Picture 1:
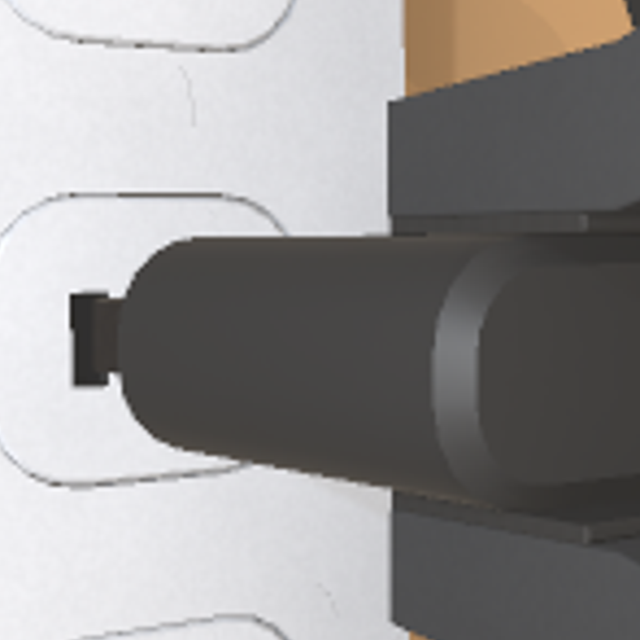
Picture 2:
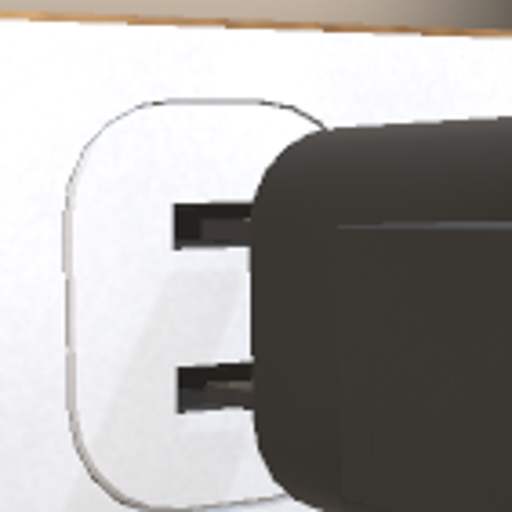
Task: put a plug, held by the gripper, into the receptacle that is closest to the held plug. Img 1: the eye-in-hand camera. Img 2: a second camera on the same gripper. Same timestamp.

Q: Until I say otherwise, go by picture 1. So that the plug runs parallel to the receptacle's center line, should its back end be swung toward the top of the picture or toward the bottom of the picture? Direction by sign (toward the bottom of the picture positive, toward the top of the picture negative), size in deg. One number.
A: 0
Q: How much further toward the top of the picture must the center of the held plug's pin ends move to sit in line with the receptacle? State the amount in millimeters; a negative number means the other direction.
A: -0.6
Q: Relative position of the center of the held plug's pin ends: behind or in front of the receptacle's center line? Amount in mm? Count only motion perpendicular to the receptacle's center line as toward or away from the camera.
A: behind, 0.2 mm
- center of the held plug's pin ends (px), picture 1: (164, 331)
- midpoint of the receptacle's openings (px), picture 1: (155, 337)
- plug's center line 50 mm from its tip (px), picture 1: (512, 360)
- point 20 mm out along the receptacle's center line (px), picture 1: (269, 345)
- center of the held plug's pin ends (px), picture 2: (237, 309)
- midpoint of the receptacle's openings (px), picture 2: (223, 305)
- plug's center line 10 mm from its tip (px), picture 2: (301, 314)
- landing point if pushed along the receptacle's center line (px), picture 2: (229, 308)
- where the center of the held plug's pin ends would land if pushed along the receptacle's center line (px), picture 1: (157, 331)
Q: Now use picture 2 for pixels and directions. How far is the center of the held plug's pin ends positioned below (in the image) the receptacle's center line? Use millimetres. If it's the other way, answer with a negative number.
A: 0.2
